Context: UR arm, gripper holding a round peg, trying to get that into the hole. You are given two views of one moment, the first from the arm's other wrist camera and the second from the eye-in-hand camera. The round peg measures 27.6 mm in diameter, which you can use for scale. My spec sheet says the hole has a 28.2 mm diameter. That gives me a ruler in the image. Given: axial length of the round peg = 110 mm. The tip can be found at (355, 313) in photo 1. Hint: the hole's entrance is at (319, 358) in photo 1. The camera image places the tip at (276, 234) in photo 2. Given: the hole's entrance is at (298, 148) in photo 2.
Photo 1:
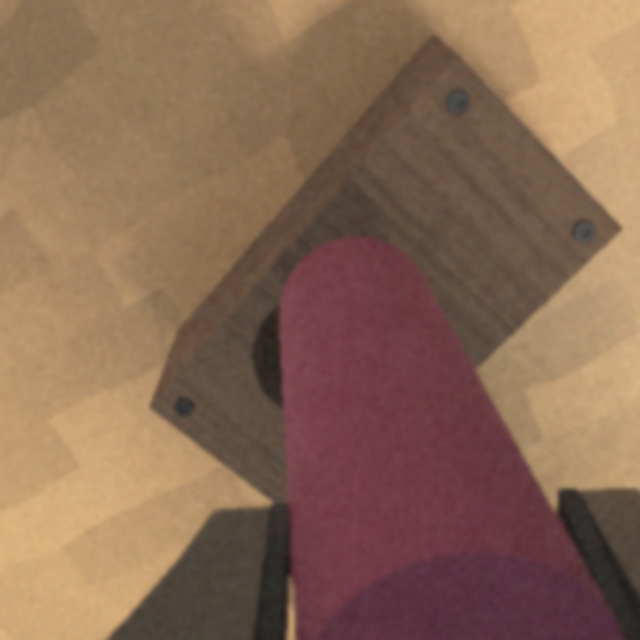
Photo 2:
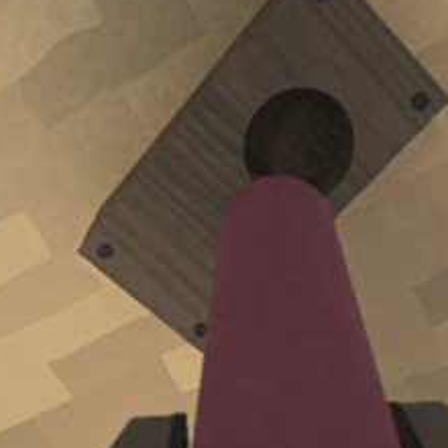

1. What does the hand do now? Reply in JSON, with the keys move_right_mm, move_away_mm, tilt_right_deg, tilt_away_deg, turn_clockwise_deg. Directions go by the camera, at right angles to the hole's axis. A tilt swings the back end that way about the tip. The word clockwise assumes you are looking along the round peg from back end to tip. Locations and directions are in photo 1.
{"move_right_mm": -7.1, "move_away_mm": 15.9, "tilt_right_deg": -3, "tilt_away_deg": 2, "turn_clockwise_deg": 0}
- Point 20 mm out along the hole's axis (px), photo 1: (319, 397)
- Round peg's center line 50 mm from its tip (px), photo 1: (384, 418)
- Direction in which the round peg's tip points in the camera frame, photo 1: [-0.04, -0.48, 0.88]
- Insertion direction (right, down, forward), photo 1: [0.01, -0.51, 0.86]
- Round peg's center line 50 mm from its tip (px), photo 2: (282, 322)
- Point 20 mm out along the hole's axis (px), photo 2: (308, 164)
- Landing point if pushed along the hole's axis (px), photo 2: (270, 213)
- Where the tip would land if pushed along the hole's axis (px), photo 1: (352, 281)
